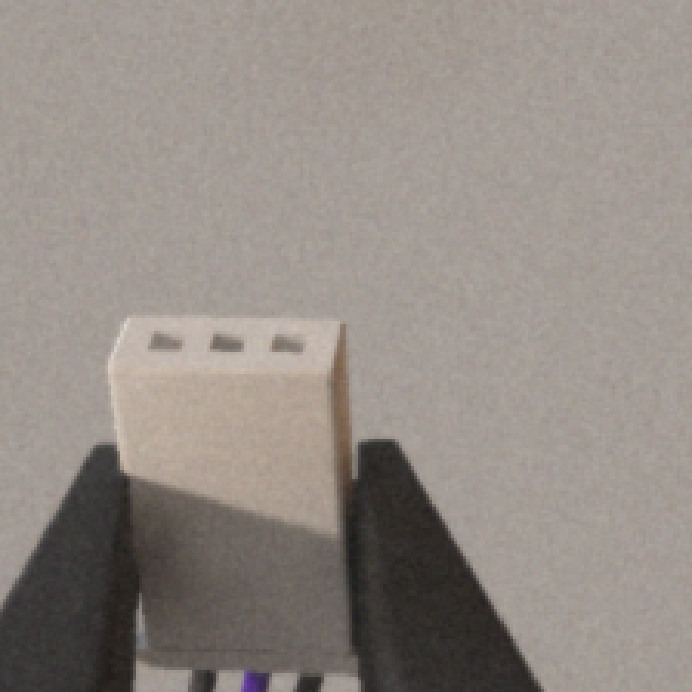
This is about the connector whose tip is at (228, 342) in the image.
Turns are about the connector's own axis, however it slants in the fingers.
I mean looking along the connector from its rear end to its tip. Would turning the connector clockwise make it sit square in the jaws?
yes
